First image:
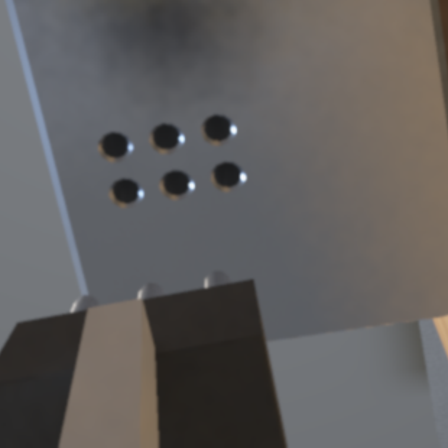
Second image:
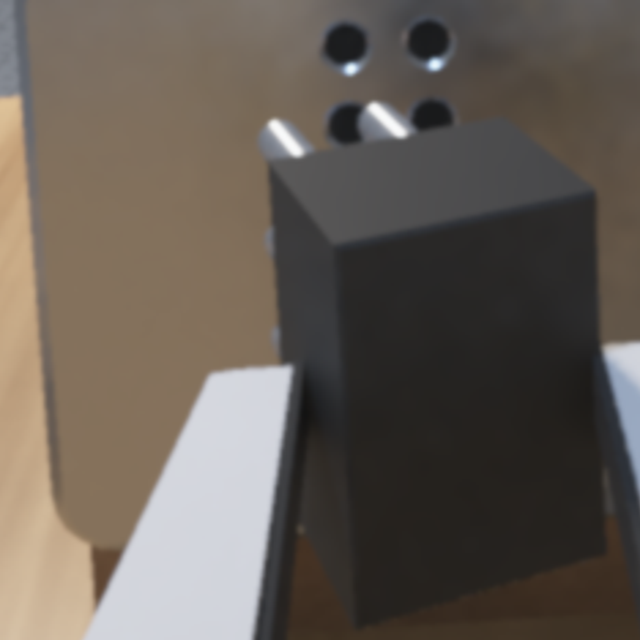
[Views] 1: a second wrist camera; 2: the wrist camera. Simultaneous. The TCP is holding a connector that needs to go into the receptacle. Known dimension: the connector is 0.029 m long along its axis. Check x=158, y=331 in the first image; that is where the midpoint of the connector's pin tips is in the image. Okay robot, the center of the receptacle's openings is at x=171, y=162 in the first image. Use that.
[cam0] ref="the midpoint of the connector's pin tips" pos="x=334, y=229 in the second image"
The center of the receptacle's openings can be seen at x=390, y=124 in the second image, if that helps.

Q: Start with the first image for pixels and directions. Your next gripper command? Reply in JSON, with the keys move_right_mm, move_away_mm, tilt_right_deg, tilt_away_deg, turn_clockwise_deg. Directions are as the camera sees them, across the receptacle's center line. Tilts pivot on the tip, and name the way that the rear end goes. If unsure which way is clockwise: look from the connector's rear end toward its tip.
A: {"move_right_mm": 0.7, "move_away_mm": -4.3, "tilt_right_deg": 2, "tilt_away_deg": 20, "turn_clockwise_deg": 1}

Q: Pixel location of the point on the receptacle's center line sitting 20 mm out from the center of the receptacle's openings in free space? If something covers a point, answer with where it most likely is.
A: x=168, y=243

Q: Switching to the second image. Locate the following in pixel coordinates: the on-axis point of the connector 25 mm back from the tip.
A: x=453, y=377

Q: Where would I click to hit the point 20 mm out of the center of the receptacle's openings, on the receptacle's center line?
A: x=388, y=197

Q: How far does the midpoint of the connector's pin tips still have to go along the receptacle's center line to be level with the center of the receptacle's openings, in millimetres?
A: 30.7 mm

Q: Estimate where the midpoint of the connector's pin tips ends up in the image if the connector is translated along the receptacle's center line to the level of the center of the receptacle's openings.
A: x=348, y=110

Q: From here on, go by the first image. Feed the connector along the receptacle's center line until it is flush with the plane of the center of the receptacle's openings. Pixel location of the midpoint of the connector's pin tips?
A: x=166, y=186
